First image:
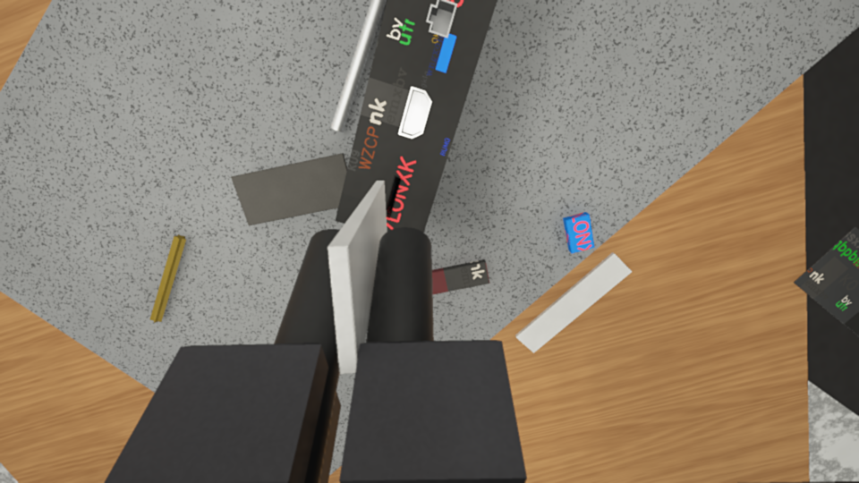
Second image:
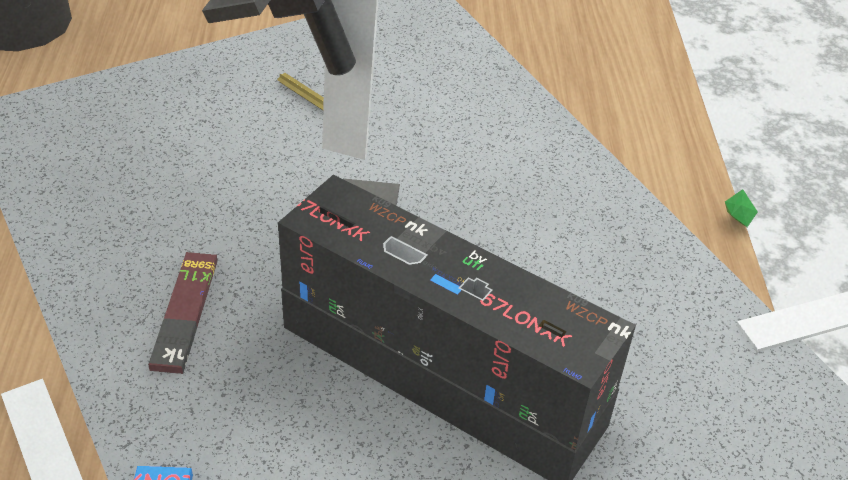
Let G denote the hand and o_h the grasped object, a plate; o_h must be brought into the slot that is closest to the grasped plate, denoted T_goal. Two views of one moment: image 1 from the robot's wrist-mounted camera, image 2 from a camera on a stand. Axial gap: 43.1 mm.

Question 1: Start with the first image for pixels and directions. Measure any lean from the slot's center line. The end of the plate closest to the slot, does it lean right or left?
It leans left.
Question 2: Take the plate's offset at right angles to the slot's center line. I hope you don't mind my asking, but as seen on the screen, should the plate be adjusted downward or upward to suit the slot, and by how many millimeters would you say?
Downward, 5.3 mm
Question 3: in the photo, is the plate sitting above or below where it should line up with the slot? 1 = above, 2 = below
1
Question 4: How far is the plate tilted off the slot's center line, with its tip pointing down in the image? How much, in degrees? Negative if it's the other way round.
4
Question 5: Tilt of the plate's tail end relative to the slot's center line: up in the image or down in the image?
up
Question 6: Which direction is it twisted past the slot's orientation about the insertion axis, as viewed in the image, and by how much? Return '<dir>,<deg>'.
counterclockwise,18
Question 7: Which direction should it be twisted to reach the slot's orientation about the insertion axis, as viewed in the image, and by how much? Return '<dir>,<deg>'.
clockwise,18
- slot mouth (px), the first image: (392, 198)
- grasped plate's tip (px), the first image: (382, 207)
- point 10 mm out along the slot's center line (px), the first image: (390, 202)
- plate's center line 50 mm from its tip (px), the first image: (370, 238)
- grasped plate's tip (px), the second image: (344, 152)
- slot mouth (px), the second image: (334, 216)
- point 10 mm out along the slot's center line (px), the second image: (334, 201)
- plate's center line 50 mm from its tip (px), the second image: (348, 70)
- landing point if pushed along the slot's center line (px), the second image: (345, 218)
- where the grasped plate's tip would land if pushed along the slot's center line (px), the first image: (391, 187)
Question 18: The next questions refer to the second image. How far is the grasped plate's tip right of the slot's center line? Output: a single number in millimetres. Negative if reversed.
5.1
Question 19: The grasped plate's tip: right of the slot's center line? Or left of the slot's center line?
right
